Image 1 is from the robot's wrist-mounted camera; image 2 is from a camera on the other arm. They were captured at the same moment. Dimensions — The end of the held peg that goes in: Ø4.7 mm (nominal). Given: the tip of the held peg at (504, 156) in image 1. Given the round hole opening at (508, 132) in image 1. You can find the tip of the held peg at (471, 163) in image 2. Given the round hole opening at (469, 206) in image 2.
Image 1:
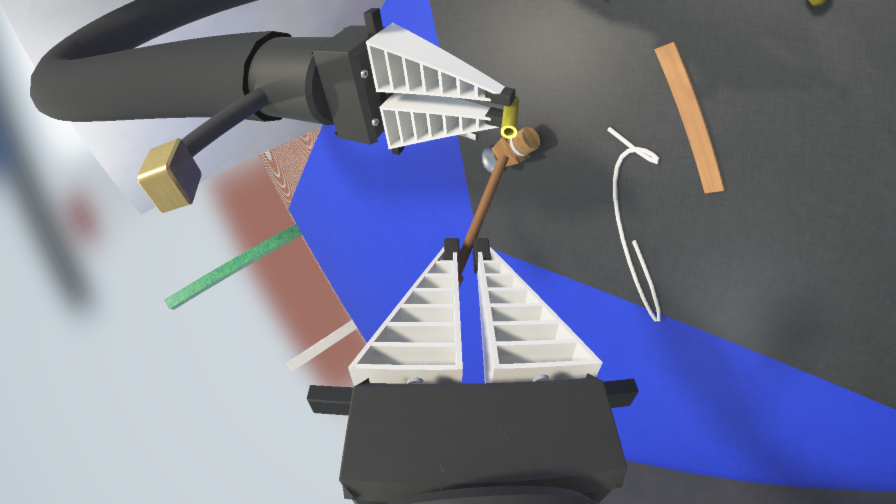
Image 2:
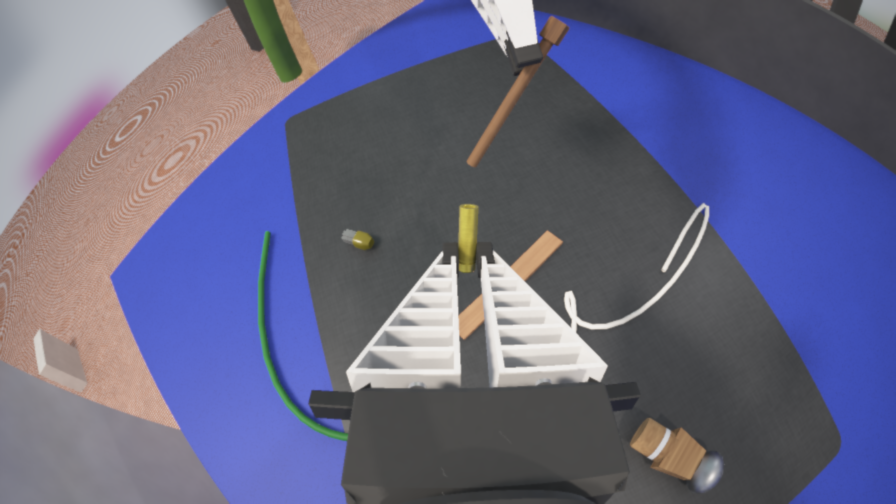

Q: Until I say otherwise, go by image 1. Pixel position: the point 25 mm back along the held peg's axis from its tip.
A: (484, 205)
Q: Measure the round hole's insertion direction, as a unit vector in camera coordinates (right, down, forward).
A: [0.17, -0.81, 0.56]
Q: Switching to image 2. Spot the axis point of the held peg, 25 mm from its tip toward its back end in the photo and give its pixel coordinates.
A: (502, 113)
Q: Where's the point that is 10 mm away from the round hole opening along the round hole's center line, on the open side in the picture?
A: (469, 183)
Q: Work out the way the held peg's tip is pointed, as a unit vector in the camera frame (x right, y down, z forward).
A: [-0.45, 0.69, 0.57]
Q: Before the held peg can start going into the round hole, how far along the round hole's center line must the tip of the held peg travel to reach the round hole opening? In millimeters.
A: 18 mm
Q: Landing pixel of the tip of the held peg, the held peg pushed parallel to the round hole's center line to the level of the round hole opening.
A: (470, 207)
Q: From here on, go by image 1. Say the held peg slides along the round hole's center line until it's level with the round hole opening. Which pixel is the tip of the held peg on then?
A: (506, 132)
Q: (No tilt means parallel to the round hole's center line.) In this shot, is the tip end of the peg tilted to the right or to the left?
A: It's tilted to the right.
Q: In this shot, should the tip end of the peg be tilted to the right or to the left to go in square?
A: It should be tilted to the left.
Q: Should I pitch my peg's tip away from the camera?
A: Yes.
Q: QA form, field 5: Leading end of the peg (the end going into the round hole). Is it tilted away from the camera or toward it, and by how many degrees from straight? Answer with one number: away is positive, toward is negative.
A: -27.6°
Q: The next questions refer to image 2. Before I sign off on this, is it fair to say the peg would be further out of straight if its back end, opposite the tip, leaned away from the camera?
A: No
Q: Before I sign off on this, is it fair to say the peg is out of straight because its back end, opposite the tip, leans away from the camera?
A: No
